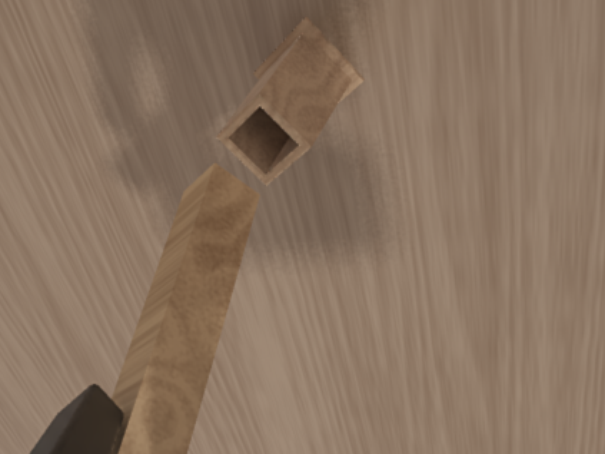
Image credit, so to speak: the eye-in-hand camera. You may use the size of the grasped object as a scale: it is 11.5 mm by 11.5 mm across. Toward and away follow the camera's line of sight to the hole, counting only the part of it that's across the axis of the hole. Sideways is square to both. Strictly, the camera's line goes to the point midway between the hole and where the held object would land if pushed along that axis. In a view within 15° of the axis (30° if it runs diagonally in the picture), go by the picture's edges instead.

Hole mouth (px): (262, 142)
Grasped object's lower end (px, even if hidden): (222, 190)
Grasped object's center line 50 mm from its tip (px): (156, 398)
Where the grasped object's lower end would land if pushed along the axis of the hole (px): (257, 139)
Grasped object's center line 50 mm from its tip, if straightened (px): (106, 358)
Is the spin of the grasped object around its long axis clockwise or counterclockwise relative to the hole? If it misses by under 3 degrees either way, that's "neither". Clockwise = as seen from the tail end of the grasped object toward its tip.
neither
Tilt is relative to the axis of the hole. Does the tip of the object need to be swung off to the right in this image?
Yes.
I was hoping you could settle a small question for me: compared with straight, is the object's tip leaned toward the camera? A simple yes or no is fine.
Yes
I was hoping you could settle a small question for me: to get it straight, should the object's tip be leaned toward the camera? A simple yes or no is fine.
No
